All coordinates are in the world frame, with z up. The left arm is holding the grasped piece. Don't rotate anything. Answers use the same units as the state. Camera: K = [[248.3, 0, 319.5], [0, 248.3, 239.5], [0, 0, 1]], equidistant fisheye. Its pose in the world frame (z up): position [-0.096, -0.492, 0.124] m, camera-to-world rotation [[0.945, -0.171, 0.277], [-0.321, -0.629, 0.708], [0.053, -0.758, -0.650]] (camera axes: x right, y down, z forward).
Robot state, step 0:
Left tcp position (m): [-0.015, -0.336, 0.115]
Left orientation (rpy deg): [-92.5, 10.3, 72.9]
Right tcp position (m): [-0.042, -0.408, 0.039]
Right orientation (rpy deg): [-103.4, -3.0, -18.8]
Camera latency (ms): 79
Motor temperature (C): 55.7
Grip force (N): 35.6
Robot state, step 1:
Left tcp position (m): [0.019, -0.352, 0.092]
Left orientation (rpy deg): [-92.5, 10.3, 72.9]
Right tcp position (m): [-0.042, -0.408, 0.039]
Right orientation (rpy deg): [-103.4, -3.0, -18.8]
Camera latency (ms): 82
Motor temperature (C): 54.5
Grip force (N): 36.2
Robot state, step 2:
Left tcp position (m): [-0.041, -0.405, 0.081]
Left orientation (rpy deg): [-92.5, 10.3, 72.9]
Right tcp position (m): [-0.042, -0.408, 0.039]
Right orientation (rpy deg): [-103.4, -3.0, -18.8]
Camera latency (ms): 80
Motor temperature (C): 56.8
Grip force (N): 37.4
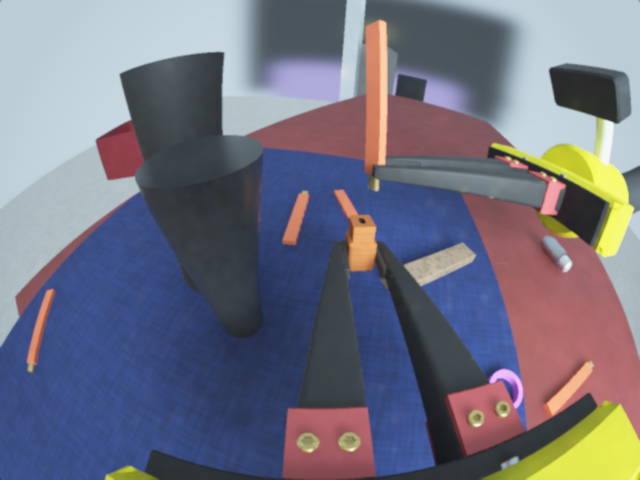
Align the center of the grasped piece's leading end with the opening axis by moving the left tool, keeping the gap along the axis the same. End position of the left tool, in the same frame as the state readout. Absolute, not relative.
[-0.045, -0.404, 0.081]
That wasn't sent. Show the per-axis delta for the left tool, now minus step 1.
[-0.060, -0.053, -0.011]
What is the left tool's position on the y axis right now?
-0.405
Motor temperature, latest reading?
56.8 C
